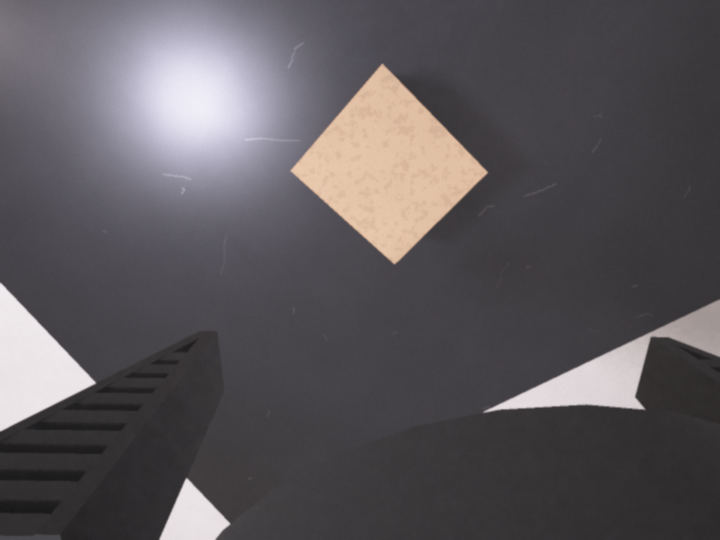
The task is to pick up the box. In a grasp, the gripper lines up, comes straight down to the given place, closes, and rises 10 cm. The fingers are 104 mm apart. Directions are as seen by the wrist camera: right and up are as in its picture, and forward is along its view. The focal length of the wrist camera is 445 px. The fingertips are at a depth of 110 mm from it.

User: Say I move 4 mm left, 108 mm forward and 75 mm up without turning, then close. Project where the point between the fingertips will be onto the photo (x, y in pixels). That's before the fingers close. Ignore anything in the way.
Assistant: [388, 164]

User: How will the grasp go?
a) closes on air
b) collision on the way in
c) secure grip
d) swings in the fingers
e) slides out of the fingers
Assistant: c
